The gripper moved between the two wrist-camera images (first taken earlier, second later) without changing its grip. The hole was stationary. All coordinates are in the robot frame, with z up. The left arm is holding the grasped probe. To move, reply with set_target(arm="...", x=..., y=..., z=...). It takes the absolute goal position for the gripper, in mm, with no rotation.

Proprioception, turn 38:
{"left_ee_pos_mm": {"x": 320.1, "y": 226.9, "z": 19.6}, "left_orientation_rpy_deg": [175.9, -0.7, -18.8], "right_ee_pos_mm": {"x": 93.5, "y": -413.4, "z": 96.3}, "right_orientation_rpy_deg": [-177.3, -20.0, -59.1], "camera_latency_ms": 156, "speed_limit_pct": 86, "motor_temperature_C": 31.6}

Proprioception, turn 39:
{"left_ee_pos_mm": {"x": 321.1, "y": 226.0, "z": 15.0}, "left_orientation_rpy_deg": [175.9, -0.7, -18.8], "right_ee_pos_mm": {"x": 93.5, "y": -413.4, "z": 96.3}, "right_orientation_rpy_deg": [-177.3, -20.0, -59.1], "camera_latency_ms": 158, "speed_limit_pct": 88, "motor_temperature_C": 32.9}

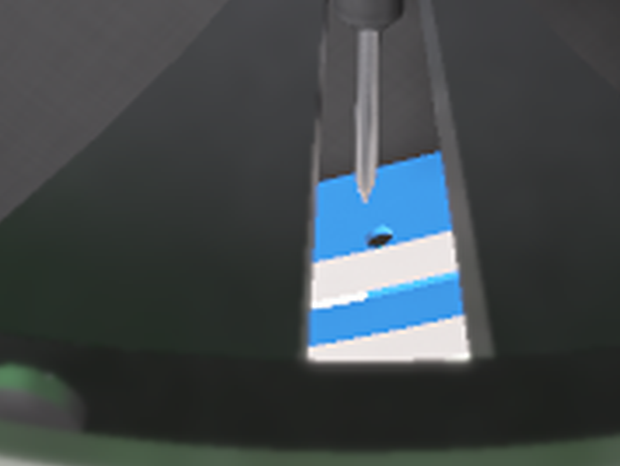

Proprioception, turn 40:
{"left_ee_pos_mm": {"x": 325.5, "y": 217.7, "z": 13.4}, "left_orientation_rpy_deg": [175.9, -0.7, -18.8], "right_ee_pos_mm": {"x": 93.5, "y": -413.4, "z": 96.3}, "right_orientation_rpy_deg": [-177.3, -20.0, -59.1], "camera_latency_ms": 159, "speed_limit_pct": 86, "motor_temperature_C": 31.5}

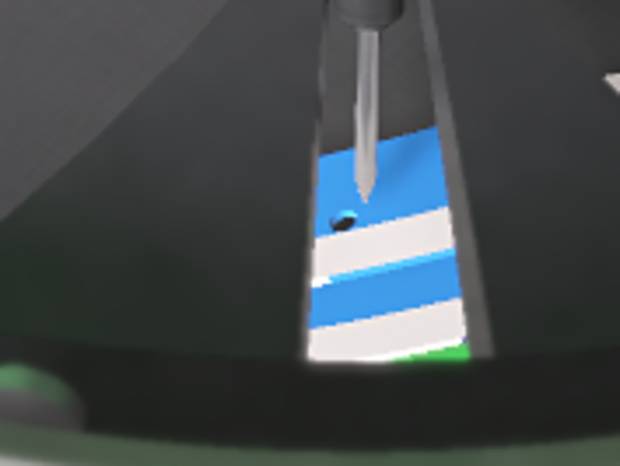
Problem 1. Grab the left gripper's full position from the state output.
{"x": 325.5, "y": 217.7, "z": 13.4}
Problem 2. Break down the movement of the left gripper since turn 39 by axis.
{"x": 4.4, "y": -8.3, "z": -1.6}
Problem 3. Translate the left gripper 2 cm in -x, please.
set_target(arm="left", x=305.5, y=217.7, z=13.4)
